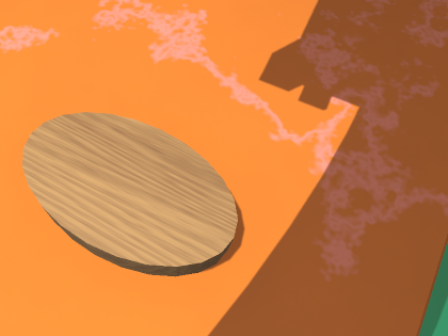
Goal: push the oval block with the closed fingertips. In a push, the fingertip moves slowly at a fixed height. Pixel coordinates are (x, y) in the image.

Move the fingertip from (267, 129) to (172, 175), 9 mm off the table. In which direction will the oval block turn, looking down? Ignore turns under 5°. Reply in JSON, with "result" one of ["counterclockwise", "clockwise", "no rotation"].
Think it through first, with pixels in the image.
In the image, it goes mostly left.
The center of mass is at (128, 191).
The push's line passes through the center of mass.
Pushing left, through the center of mass, slides it with almost no turn.
Answer: {"result": "no rotation"}
